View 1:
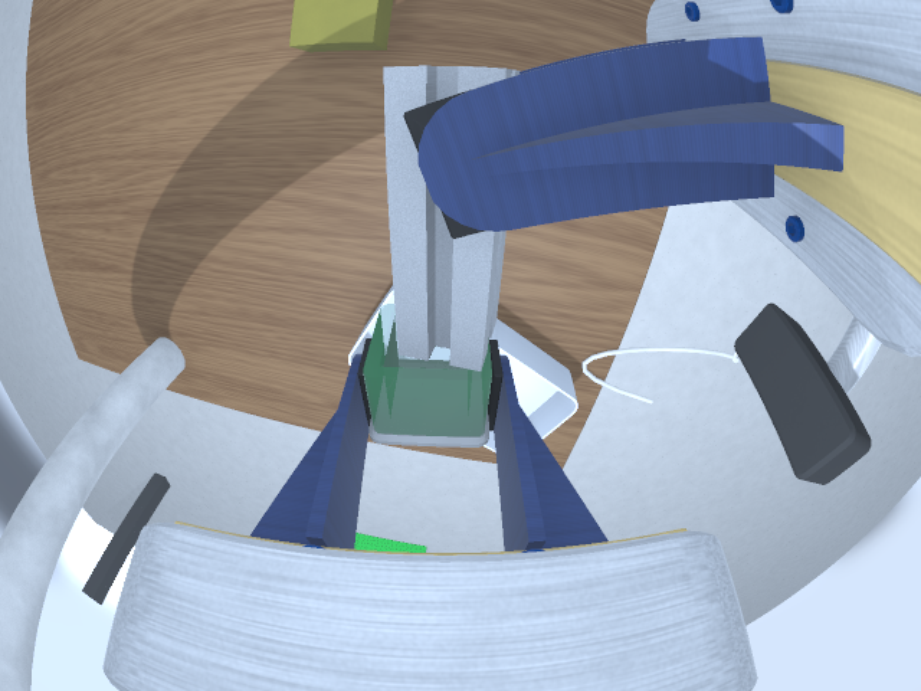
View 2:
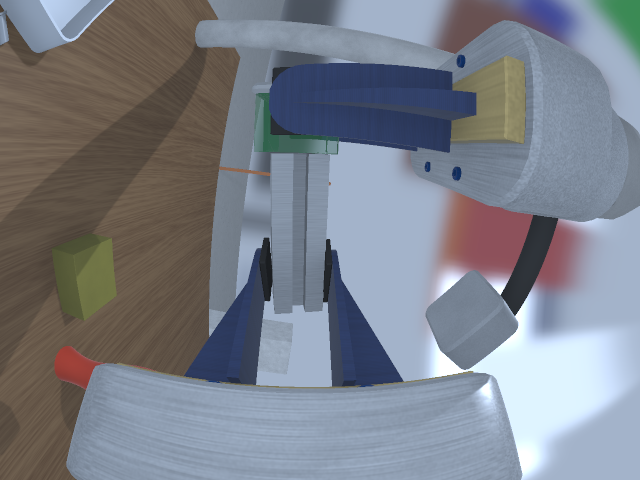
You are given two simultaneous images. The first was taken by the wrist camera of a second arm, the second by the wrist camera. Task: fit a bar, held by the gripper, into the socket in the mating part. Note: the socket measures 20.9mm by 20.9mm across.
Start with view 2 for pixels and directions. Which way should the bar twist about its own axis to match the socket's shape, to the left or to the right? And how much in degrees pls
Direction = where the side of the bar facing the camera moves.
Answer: Left, 14°
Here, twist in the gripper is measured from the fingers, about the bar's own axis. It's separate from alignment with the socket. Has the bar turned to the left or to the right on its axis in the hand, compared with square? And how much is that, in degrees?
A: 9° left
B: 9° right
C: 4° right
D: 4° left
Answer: B
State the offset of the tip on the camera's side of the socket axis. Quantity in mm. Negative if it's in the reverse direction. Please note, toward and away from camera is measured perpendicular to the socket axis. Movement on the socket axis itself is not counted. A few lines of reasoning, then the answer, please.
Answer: View 2: tip at (297,153), socket at (299,152)
View 1: tip at (450,337), socket at (430,337)
Let g be the gap along the axis, d the offset away from view 2's camera, and s the offset to the right in view 2
s ≈ -0.7 mm
In view 2 it looks 0.3 mm out along the axis: 1.0 g - 0.01 d = 0.3
In view 1 it looks 5.0 mm across the axis (right is positive): -0.98 d - 0.19 s = 5.0
Solving: g = 0.3 mm, d = -5.0 mm
Answer: 5.0
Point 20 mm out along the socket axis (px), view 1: (429,267)
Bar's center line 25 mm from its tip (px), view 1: (452,246)
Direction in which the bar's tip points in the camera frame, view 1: [-0.02, 0.76, 0.65]
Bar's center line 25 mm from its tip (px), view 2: (296,217)
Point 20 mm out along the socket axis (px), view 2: (297,201)
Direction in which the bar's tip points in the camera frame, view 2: [0.03, -0.95, -0.33]
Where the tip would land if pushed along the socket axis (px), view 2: (297,152)
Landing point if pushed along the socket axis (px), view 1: (450,338)
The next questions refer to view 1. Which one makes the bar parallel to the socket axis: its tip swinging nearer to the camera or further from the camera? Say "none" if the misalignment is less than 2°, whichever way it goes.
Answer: none
